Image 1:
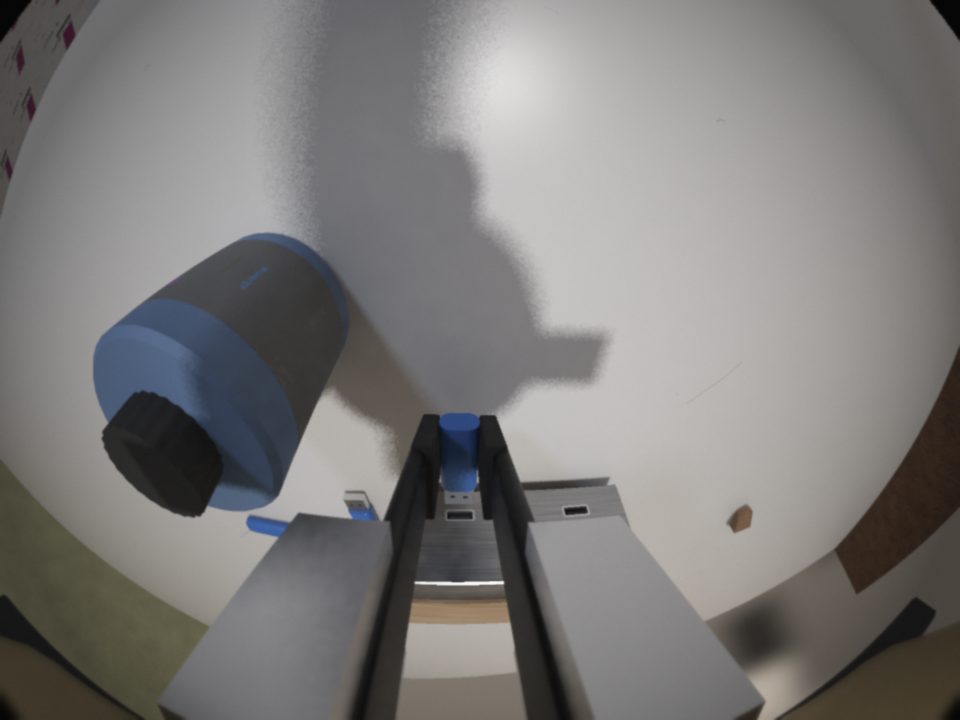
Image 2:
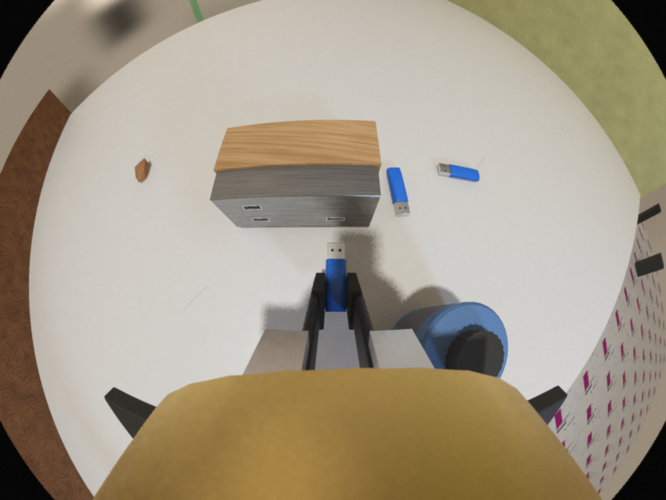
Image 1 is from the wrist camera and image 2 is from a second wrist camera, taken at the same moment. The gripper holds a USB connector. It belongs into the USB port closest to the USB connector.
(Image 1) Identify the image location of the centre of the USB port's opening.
(460, 515)
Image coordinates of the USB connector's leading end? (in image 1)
(459, 500)
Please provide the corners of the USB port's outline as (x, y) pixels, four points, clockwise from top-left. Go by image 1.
(447, 511), (472, 511), (473, 519), (447, 519)
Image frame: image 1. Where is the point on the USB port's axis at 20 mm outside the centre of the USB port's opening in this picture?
(460, 492)
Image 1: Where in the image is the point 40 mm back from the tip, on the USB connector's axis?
(459, 436)
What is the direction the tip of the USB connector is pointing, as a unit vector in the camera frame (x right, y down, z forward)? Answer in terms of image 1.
[-0.05, 0.82, 0.57]
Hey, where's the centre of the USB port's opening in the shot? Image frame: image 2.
(335, 219)
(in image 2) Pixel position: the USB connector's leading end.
(336, 243)
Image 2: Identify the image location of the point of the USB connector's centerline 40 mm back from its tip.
(335, 300)
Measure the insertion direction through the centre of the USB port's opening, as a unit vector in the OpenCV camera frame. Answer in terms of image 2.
[0.01, -0.96, 0.27]
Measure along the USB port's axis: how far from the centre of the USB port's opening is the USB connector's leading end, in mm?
20.4 mm
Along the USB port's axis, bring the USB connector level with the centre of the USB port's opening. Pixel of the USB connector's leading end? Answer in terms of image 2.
(336, 216)
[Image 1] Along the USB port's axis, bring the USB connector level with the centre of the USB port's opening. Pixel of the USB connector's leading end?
(459, 523)
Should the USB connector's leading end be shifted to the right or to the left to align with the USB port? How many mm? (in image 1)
right, 0.5 mm
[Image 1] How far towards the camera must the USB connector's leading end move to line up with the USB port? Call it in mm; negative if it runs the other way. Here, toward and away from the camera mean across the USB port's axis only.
-4.7
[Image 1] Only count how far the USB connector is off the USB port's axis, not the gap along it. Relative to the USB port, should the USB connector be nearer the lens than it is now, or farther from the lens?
Farther
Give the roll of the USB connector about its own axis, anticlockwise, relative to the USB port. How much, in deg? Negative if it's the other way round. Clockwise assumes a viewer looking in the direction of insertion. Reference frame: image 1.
-0.4
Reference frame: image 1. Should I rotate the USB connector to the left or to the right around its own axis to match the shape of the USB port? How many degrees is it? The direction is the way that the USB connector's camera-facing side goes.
right, 0.4°
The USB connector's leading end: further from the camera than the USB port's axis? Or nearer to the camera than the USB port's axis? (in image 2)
nearer
